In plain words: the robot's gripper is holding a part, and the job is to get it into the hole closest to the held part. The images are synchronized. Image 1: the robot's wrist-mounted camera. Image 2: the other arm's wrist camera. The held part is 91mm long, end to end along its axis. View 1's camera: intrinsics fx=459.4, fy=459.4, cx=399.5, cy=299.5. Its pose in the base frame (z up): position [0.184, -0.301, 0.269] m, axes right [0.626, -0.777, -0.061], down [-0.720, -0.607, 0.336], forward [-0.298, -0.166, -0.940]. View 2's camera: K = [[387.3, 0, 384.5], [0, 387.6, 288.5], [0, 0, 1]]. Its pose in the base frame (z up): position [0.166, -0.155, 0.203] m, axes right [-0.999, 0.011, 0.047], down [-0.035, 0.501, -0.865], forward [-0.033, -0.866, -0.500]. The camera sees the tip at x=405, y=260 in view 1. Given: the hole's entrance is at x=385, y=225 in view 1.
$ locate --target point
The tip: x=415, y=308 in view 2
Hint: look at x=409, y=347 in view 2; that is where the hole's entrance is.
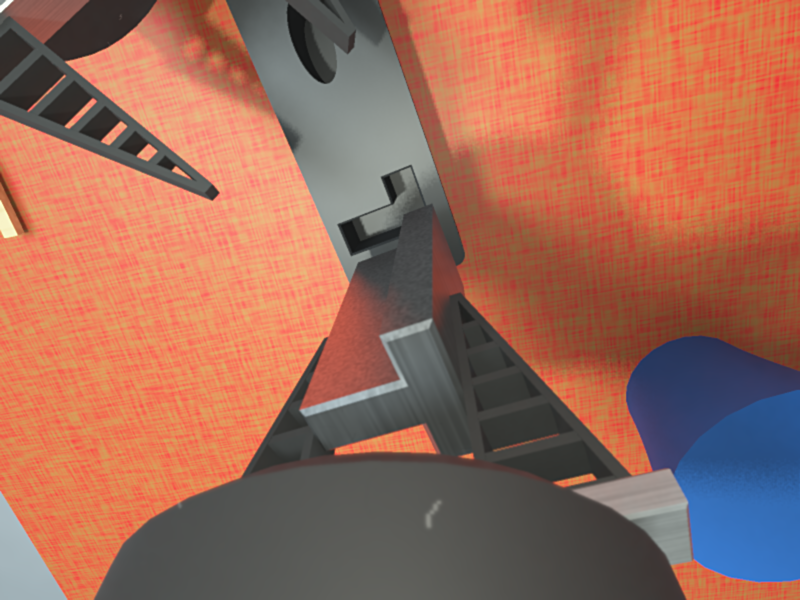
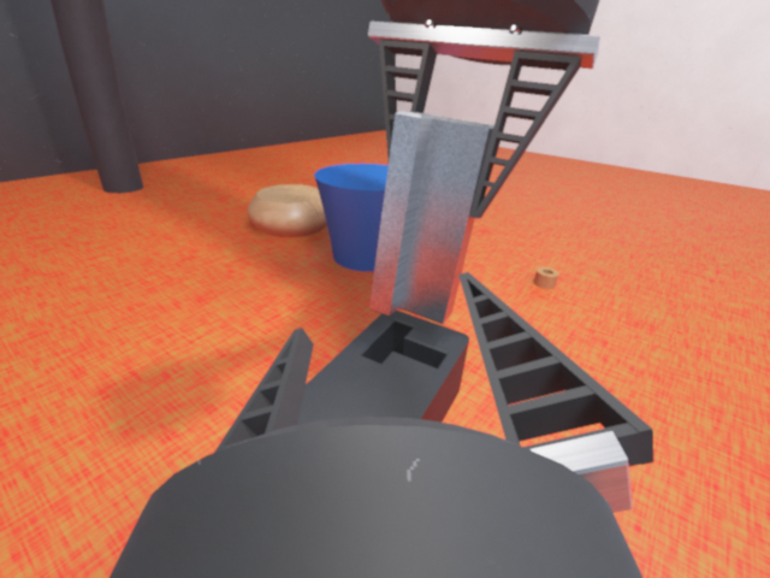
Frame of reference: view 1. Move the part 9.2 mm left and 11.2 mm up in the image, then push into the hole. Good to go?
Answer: Not yet. Tilt the part's back end 6 degrees up in the image, pivoting on its tip. Then make that move, and push it straight in.
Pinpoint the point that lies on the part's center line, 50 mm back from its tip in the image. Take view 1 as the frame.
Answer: x=397, y=322
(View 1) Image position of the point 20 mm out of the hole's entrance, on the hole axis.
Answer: x=380, y=234
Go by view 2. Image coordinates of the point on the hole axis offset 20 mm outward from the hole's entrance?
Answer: x=412, y=314
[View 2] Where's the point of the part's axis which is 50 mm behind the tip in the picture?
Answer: x=433, y=214
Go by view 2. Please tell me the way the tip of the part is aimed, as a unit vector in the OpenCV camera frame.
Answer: [-0.13, 0.89, 0.43]
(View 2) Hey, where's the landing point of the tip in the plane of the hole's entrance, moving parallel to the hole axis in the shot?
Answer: x=413, y=330
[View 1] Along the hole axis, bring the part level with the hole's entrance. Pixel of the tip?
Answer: x=407, y=252
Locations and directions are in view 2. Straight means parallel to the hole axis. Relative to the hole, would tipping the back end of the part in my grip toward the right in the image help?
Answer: No
